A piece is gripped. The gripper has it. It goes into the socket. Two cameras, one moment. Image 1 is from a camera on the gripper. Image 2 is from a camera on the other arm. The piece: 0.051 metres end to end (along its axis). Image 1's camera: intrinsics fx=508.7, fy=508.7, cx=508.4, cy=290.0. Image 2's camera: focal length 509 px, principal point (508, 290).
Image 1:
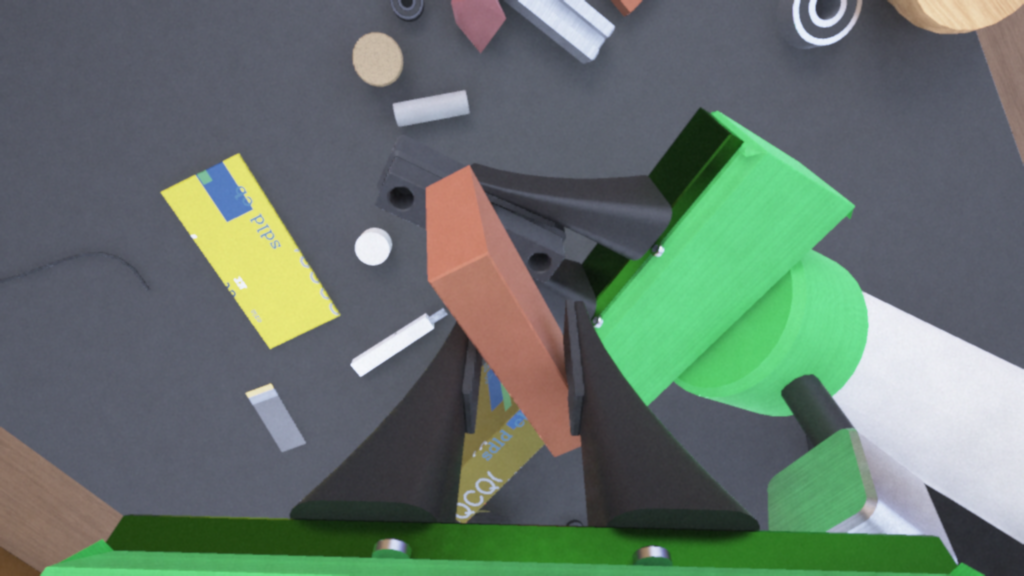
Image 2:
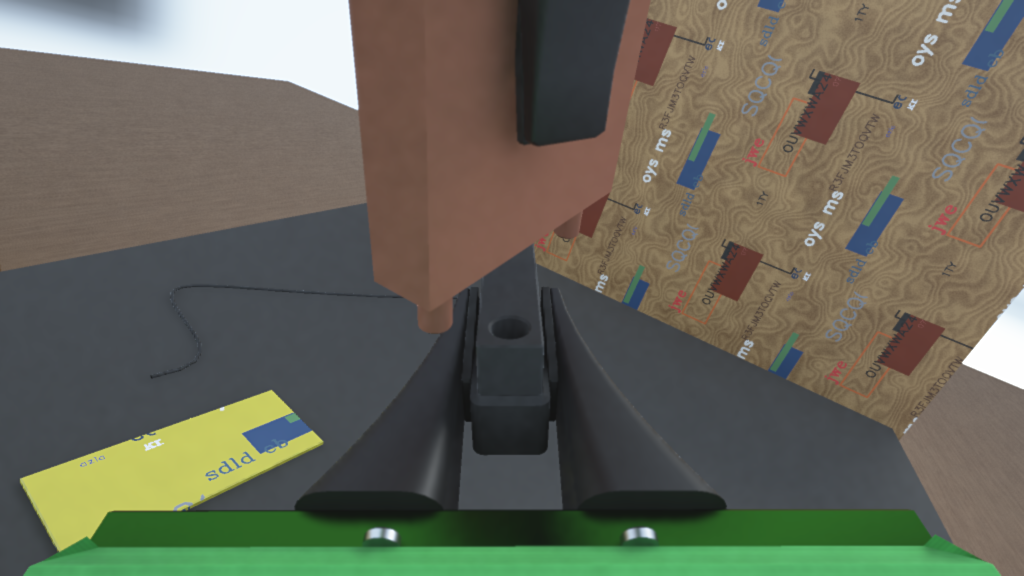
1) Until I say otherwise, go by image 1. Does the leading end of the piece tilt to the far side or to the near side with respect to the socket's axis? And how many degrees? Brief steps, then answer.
Leading end at (496, 248)
50 mm back along its center line: (525, 367)
If it were straight, that would be at (496, 373)
The difference has a component of 4.9 px to the near side
At about 3.42 px/mm, that's 4.9 / 3.42 = 1.4 mm
Its tail end leans asin(1.4 / 50) = 2° that way, so its leading end points to the far side
Answer: Far side, 2 degrees
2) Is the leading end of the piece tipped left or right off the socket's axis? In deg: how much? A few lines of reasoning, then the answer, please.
Leading end at (496, 248)
50 mm back along its center line: (525, 367)
If it were straight, that would be at (496, 373)
The difference has a component of 29.1 px right
At about 4.76 px/mm, that's 29.1 / 4.76 = 6.1 mm
Its tail end leans asin(6.1 / 50) = 7° that way, so its leading end points left
Answer: Left, 7 degrees
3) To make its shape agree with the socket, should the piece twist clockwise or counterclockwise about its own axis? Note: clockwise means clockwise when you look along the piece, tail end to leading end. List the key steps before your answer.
Across its leading end, its midline runs from (487, 252) to (505, 244)
Matched to the socket, that would run from (492, 256) to (501, 240)
So it's rolled about 36° clockwise
Answer: Counterclockwise
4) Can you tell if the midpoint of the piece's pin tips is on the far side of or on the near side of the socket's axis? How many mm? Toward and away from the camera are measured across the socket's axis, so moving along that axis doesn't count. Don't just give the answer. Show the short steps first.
Image 1: leading end at (496, 248), socket at (473, 232)
Image 2: leading end at (510, 272), socket at (509, 270)
Let g be the gap along the axis, d the offset away from image 1's camera, and s the offset to the right in image 1
s ≈ 6.8 mm
In image 1 it looks 4.1 mm out along the axis: 0.5 g + 0.87 d - 0.04 s = 4.1
In image 2 it looks -0.5 mm out along the axis: 0.89 g - 0.2 d - 0.42 s = -0.5
Solving: g = 3.3 mm, d = 3.1 mm
Answer: Far side, 3.1 mm
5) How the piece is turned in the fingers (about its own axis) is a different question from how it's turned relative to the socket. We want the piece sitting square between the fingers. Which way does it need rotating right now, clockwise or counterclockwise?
It needs rotating clockwise, by 25°.
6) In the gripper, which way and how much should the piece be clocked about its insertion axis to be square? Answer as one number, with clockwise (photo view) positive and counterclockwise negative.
25°
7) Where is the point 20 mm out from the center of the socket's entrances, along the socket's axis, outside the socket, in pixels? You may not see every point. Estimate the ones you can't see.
(470, 270)
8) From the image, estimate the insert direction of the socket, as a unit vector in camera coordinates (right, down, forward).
[-0.02, -0.59, 0.81]
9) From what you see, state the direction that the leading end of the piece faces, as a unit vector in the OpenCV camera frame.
[-0.14, -0.57, 0.81]
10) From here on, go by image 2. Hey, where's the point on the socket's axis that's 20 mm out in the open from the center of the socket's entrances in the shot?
(509, 181)
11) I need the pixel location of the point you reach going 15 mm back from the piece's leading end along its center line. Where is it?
(516, 206)
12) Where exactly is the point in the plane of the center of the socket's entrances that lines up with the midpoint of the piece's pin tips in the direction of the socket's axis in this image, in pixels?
(510, 287)
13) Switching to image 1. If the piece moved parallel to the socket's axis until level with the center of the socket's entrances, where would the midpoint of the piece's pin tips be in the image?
(496, 242)
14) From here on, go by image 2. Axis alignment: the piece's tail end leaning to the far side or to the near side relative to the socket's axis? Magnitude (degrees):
Near side, 6 degrees
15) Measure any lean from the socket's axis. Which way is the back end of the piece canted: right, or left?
It's canted right.
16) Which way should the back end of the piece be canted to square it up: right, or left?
It should be canted left.
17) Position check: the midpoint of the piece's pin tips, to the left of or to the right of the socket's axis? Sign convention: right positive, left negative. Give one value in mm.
0.1
